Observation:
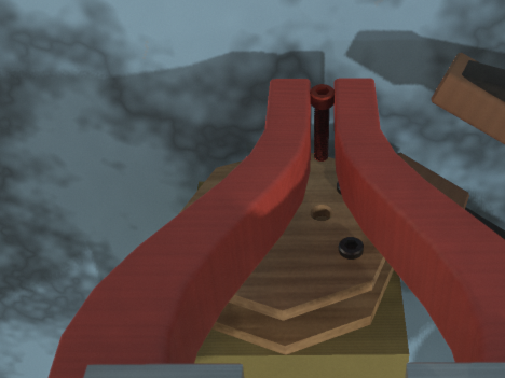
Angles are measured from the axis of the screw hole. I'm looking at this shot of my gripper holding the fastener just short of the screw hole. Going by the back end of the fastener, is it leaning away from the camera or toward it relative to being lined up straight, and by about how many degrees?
Toward the camera, 5.4°
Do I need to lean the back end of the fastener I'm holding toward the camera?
No.
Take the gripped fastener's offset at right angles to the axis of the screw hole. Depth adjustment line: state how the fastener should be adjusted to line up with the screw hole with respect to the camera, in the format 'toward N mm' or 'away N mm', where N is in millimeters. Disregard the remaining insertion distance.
toward 5 mm
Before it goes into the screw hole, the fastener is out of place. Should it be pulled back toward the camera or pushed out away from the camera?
Pulled back
